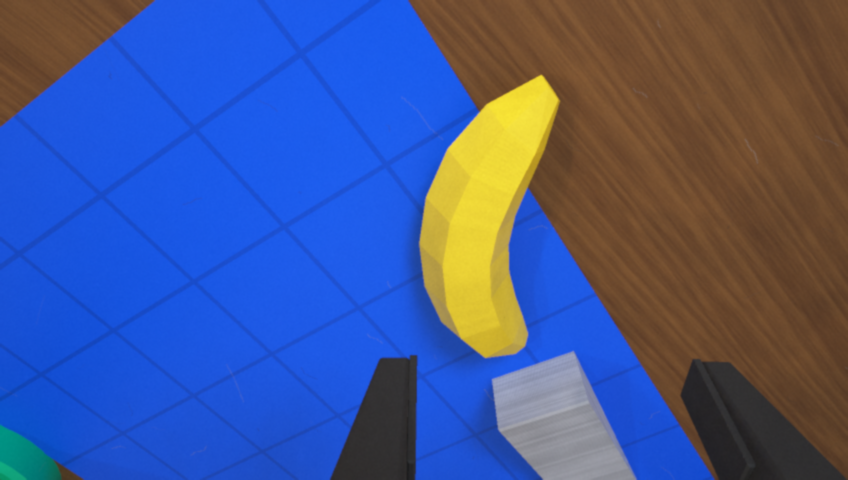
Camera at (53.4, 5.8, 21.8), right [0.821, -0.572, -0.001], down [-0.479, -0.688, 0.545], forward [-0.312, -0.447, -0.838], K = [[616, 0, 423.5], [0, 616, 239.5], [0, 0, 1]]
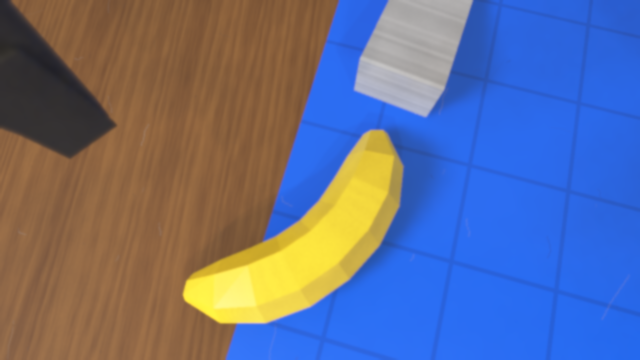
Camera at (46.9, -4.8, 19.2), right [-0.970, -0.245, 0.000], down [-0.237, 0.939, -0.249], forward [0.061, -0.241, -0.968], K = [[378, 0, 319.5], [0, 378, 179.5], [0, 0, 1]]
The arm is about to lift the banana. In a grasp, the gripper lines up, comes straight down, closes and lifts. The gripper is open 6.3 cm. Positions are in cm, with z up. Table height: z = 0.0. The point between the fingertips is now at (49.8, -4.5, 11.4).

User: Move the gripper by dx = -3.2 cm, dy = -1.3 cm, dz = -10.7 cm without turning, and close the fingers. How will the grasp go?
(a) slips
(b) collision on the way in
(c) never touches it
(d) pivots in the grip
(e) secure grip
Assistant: e

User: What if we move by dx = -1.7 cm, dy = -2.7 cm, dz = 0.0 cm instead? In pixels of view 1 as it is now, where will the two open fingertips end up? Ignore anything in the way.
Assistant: (424, 460) and (664, 462)

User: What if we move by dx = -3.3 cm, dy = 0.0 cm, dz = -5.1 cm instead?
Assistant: (333, 300) and (529, 303)

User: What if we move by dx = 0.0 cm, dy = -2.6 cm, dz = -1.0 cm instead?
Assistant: (474, 403) and (709, 406)

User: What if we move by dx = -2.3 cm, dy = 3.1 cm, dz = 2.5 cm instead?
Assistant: (220, 419) and (552, 424)

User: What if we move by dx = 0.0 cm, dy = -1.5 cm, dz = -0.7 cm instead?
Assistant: (450, 387) and (697, 390)

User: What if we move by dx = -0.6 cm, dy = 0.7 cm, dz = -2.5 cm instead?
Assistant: (383, 297) and (620, 300)

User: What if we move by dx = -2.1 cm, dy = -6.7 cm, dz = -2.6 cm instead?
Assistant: (482, 460) and (674, 463)
